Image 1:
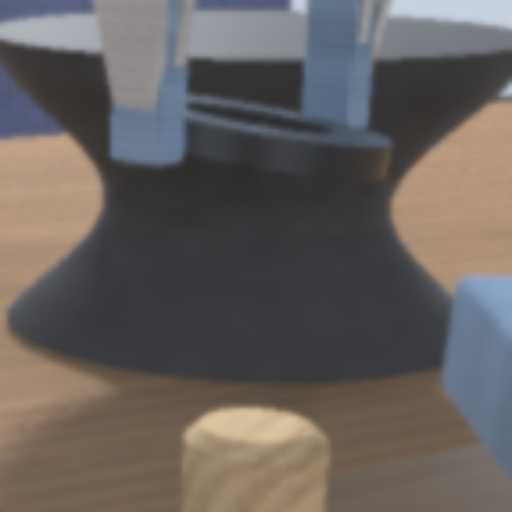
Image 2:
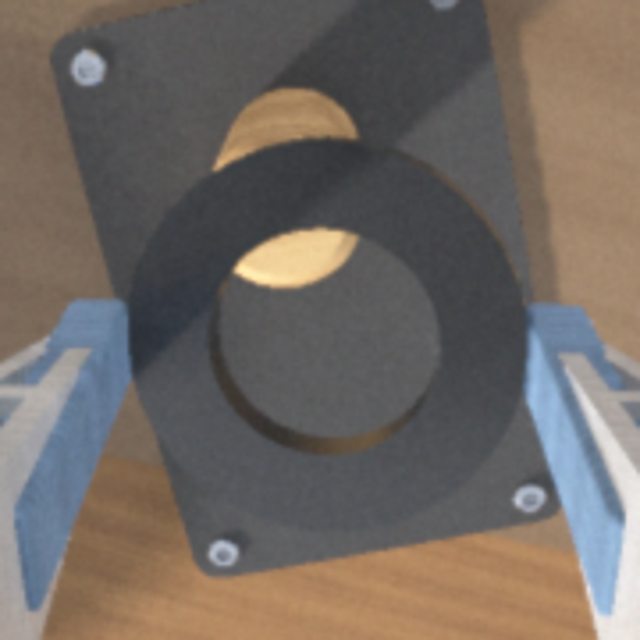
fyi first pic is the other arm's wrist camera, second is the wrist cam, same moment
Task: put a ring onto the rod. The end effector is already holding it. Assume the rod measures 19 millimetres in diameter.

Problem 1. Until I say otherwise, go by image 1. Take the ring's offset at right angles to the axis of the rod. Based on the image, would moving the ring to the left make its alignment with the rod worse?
Yes
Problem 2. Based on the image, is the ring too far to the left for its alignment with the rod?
Yes
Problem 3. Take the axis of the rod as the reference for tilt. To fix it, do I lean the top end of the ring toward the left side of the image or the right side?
Left side
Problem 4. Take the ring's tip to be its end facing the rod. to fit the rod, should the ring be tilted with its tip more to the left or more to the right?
right
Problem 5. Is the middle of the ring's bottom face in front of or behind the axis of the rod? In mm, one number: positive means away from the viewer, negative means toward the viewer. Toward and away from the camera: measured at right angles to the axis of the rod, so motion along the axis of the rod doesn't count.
-4.8
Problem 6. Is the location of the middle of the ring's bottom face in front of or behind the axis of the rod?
in front
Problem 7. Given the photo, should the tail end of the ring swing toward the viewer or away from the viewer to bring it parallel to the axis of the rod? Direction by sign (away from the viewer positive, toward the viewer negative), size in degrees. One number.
-2
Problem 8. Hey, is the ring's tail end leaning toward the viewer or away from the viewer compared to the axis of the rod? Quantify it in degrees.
2° away
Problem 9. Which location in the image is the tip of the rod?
(256, 424)
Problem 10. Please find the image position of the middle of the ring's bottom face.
(247, 151)
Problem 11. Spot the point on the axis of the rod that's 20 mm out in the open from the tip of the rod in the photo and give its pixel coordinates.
(265, 279)
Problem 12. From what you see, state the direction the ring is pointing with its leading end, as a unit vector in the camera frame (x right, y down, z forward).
[-0.15, 0.95, 0.28]
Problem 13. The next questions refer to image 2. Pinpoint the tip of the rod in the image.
(282, 215)
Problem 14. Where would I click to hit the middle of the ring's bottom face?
(329, 331)
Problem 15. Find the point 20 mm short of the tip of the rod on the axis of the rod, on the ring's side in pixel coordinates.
(272, 269)
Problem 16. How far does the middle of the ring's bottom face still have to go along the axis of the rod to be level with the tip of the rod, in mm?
37.3 mm
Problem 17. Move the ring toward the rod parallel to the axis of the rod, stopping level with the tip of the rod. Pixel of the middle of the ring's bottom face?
(332, 214)
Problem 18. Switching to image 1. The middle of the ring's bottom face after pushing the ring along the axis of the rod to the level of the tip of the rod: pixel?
(231, 434)
